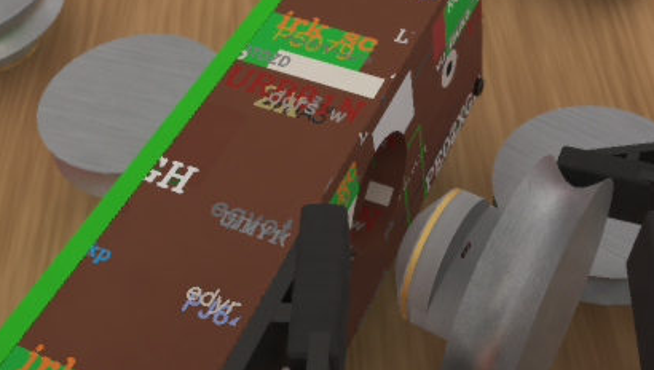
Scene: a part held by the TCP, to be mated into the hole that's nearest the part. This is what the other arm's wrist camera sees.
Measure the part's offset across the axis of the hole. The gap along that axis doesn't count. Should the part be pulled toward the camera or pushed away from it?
pushed
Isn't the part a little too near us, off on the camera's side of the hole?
Yes
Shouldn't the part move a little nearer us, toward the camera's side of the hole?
No
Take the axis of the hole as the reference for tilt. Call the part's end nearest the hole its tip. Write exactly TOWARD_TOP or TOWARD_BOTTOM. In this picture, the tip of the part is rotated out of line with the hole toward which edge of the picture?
TOWARD_TOP
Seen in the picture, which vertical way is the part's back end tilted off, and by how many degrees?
Down, 5.2°
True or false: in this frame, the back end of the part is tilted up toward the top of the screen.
False
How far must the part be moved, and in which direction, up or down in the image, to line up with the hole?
8 mm up
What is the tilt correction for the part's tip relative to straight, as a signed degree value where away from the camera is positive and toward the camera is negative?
-1.5°
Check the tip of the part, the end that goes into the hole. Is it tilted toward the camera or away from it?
Away from it
